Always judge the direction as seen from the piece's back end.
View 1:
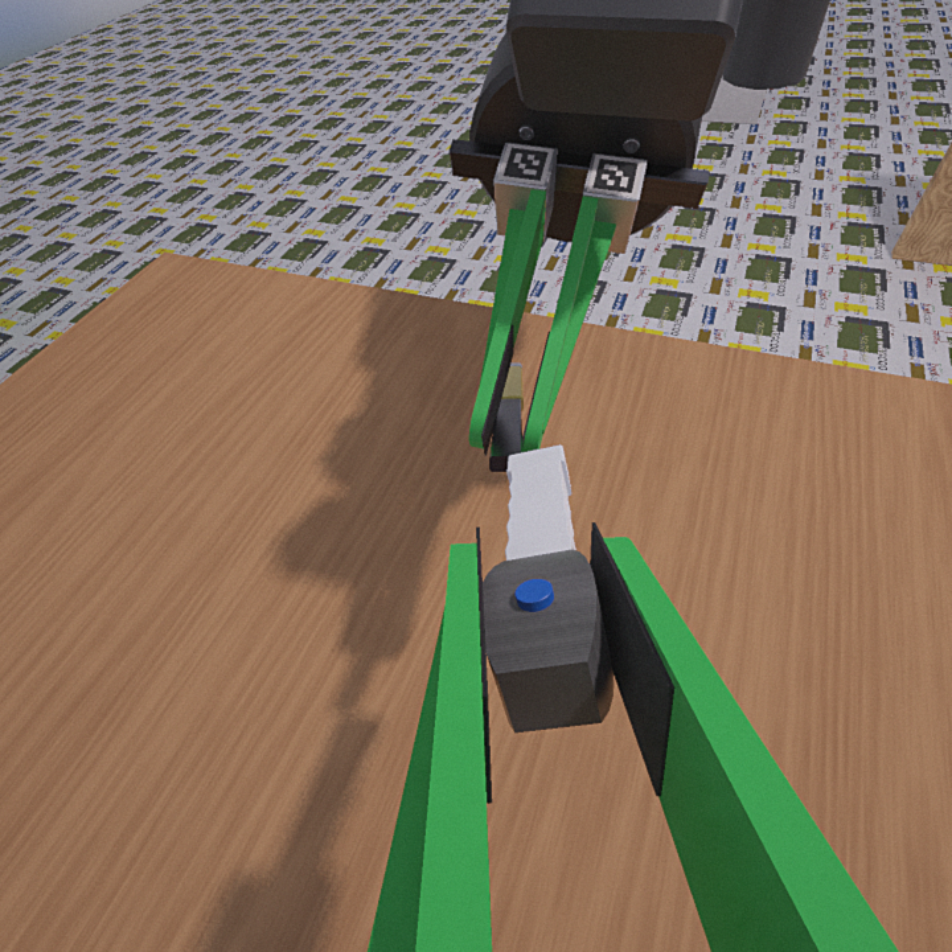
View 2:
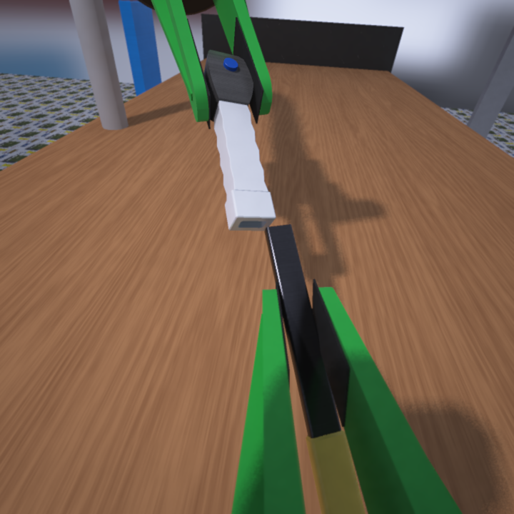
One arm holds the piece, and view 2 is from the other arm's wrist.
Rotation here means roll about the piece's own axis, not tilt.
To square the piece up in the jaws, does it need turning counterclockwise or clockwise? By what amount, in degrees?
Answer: 13° clockwise
